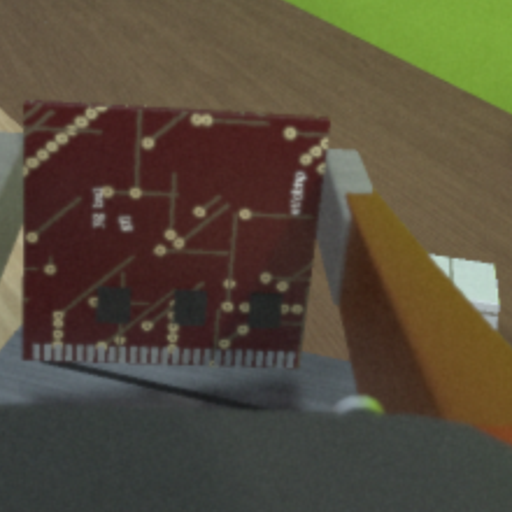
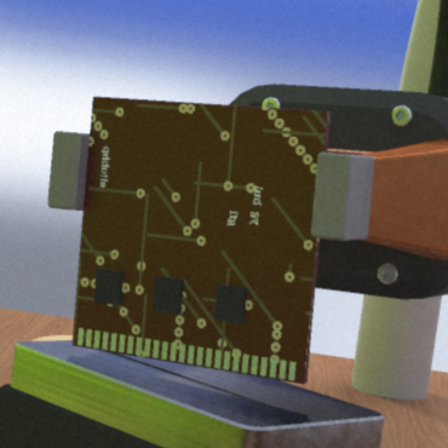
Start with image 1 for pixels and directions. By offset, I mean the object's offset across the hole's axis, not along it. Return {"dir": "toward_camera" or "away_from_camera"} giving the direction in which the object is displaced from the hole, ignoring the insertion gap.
{"dir": "away_from_camera"}
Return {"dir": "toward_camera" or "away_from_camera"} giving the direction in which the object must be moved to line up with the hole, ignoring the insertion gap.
{"dir": "toward_camera"}
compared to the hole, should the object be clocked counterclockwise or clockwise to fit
clockwise
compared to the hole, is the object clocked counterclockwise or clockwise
counterclockwise
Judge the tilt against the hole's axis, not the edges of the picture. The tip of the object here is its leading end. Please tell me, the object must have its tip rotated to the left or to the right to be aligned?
To the right.
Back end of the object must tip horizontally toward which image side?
Left
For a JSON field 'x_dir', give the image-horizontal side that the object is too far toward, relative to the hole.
left
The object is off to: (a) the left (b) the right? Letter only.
a
